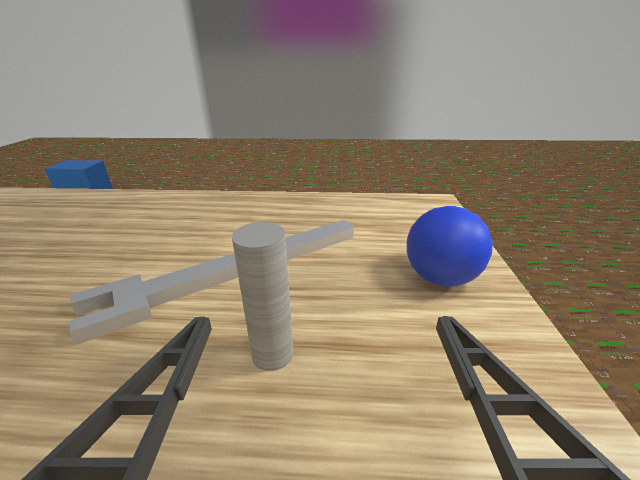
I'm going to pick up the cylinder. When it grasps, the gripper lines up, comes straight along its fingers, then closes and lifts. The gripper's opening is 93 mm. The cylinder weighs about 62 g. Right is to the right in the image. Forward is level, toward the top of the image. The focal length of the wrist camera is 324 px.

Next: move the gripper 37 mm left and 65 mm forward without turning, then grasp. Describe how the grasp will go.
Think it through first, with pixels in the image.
Open fingertips: (180, 243) and (338, 242)
Their height above the table: 91 mm
Way in: clear.
The fingers overlap it by 18 mm from their tips.
Width at the pads: 29 mm
Once gripped, the pads press on it head-on.
Weight: about 62 g
Center of mass: (266, 300)
The pads can hold that.
Answer: It's held firmly, and lifts cleanly.

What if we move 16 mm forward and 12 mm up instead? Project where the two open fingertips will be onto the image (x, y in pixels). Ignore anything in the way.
(216, 276) and (430, 275)

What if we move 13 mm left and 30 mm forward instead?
(201, 278) and (390, 277)

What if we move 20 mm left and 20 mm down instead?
(173, 356) and (383, 356)

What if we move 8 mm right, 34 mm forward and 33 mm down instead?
(253, 322) and (421, 321)

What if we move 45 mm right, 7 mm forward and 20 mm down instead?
(319, 343) and (521, 343)

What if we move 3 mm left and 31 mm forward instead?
(223, 277) and (410, 276)

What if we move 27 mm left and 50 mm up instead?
(104, 213) and (381, 212)
